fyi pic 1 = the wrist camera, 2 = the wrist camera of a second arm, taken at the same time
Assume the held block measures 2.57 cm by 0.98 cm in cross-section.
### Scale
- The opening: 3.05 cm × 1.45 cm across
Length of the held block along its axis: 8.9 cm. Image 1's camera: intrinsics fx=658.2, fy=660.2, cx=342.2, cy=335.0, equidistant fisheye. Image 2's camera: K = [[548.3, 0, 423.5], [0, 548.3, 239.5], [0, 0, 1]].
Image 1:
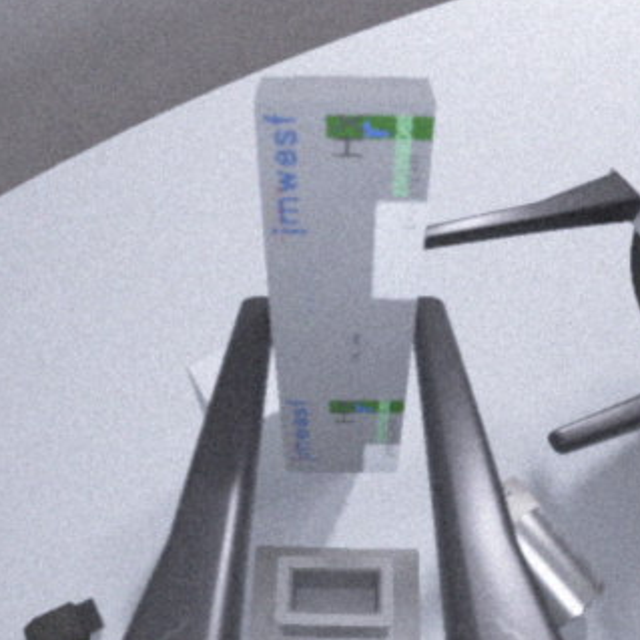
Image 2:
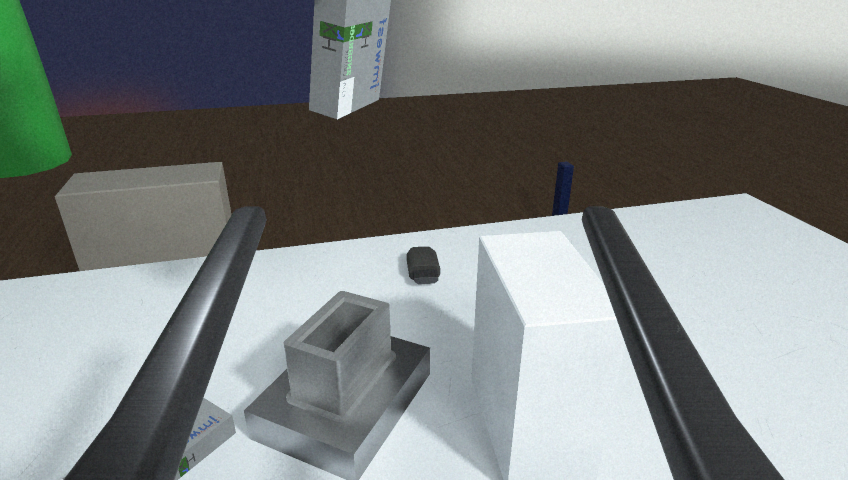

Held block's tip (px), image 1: (341, 455)
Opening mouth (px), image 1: (334, 590)
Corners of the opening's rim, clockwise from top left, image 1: (292, 570), (378, 571), (378, 611), (290, 609)
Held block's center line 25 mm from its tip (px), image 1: (342, 385)
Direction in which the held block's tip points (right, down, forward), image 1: [-0.01, 0.72, 0.69]
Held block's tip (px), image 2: (345, 104)
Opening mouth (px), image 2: (339, 322)
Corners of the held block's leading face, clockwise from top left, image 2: (308, 110), (353, 91), (378, 99), (337, 119)
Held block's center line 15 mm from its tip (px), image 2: (350, 56)
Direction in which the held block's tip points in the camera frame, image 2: [-0.16, 0.84, 0.52]
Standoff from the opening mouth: 88 mm
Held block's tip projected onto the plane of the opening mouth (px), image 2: (360, 333)
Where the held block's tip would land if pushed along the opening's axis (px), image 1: (341, 561)
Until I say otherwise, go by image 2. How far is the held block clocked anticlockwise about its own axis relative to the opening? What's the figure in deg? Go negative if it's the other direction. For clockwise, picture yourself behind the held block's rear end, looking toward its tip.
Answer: 1
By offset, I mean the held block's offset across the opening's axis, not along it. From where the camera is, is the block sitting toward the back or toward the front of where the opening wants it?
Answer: front
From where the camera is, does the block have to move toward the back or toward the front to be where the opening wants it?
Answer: back
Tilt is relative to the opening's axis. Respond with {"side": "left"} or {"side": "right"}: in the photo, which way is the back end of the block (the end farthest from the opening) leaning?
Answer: {"side": "right"}
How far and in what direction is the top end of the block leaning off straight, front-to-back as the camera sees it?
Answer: 6° toward the camera
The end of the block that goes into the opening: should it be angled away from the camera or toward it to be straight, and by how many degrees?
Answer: Toward the camera, 6°
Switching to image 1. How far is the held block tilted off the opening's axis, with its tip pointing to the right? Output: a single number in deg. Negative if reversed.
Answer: -1
